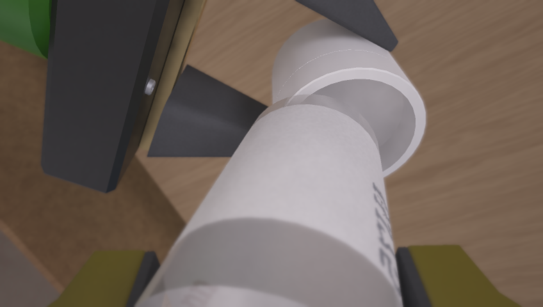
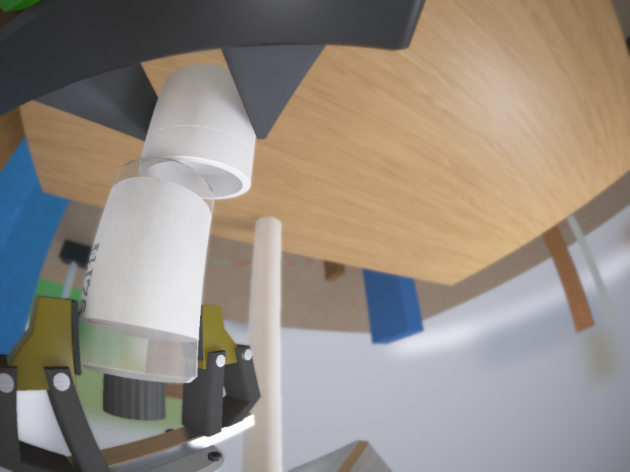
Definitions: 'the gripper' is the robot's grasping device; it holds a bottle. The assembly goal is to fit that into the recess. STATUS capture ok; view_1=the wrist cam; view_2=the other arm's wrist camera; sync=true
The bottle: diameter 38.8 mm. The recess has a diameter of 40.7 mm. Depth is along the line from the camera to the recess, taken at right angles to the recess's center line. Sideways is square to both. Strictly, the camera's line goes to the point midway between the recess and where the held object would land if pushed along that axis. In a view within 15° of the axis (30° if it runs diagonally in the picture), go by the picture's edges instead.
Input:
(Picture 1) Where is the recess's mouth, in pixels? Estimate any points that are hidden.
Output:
[348, 138]
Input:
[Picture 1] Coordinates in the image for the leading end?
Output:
[311, 153]
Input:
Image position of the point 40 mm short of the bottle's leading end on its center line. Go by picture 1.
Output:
[288, 253]
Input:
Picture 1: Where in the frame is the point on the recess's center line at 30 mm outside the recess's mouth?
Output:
[372, 213]
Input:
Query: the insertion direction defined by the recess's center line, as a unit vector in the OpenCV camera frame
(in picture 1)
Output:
[-0.01, -0.64, 0.77]
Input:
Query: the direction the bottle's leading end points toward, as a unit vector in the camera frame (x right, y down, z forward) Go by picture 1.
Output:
[0.21, -0.48, 0.85]
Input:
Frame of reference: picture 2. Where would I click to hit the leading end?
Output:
[165, 188]
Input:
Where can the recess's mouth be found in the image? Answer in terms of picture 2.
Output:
[193, 182]
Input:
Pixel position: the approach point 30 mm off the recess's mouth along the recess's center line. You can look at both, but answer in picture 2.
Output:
[185, 256]
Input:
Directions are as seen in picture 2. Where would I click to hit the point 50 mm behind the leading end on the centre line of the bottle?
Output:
[138, 324]
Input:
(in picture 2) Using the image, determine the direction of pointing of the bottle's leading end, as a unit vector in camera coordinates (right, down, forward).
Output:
[-0.04, -0.89, 0.45]
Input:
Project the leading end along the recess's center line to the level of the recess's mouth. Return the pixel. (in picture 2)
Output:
[168, 172]
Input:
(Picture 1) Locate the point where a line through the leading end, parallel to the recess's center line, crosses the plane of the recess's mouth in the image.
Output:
[309, 141]
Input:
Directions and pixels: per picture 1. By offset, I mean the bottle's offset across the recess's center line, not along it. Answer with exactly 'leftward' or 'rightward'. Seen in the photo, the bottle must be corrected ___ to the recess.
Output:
rightward
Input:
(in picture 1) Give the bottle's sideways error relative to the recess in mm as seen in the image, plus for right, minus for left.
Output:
-12.1 mm
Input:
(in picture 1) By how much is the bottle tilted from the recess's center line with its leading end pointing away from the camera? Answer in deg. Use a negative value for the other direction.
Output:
14
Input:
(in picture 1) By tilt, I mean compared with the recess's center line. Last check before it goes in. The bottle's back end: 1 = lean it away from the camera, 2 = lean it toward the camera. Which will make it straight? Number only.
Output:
1
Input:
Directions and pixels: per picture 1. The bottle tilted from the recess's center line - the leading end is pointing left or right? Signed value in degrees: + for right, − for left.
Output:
9
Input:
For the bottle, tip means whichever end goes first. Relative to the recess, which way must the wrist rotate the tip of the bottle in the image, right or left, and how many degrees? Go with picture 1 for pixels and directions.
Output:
Left, 9 degrees
